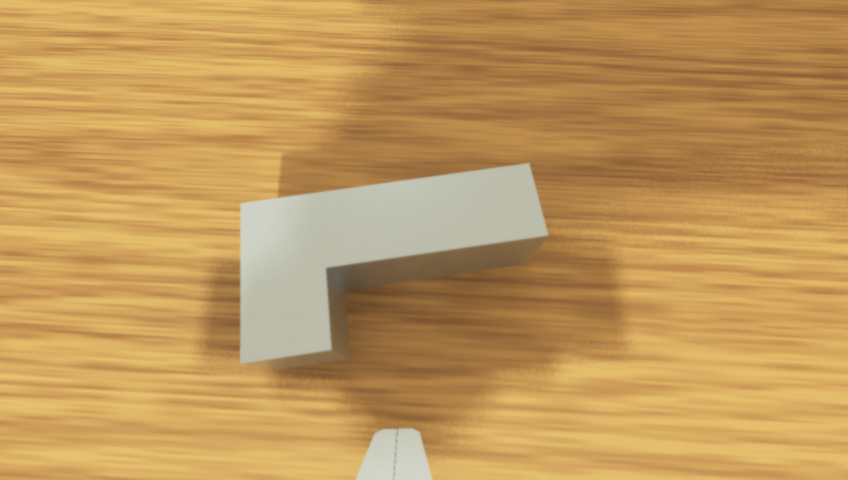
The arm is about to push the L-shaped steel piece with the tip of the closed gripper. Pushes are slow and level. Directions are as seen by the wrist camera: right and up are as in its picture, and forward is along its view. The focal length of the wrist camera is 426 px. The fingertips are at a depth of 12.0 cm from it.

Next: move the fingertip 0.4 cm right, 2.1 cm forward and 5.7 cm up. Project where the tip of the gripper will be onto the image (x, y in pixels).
(413, 233)

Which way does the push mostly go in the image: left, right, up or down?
up

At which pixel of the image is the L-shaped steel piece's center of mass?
(376, 252)

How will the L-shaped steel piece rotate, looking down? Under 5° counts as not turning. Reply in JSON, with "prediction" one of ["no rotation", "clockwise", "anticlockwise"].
{"prediction": "anticlockwise"}

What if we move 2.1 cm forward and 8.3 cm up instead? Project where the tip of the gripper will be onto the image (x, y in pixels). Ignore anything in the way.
(401, 153)
